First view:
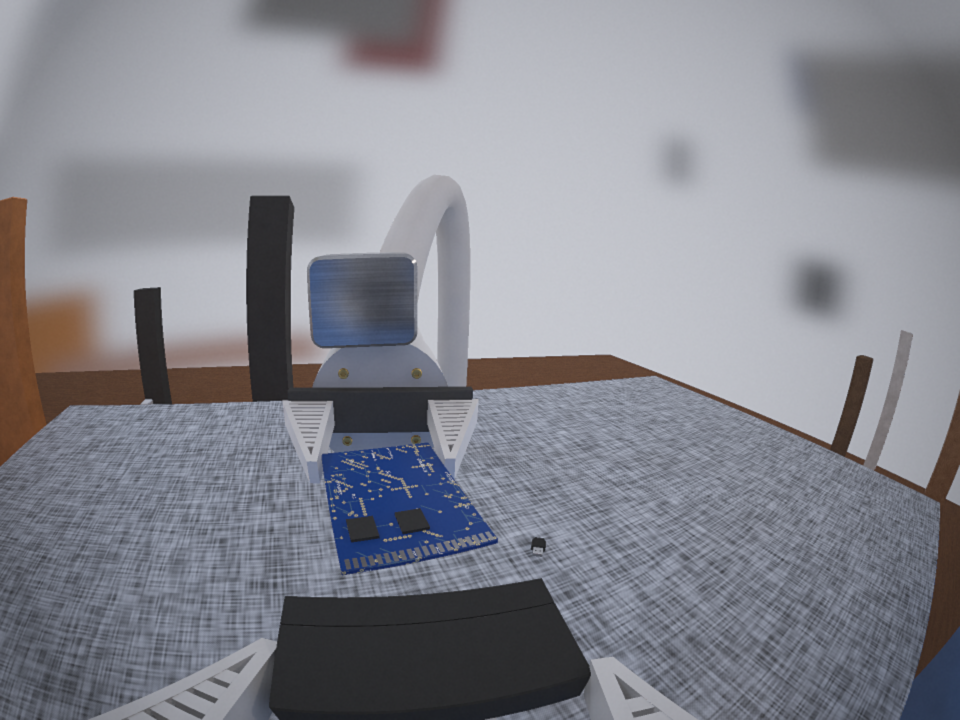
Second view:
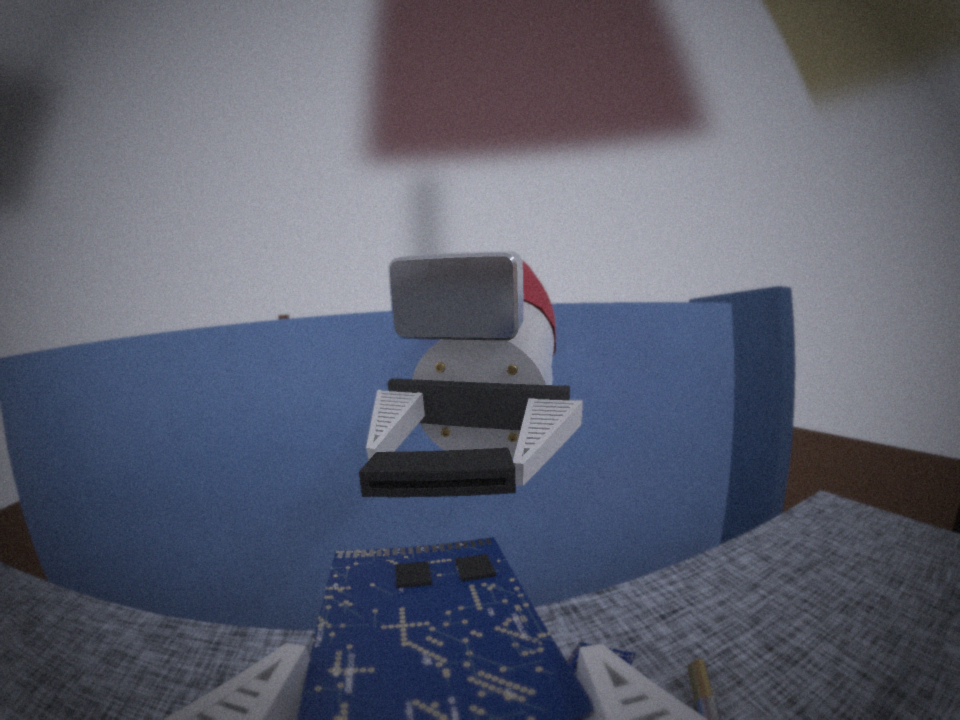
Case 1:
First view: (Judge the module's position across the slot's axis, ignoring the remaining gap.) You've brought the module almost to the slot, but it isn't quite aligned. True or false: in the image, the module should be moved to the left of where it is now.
True
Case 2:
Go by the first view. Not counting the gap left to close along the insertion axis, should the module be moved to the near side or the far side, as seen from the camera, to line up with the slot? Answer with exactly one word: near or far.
near
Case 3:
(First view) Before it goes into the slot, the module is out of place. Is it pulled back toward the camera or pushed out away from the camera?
Pushed out
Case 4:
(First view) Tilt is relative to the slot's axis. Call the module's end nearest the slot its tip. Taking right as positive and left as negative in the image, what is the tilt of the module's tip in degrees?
11°
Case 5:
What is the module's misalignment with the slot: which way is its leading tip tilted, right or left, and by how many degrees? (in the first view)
Right, 11 degrees
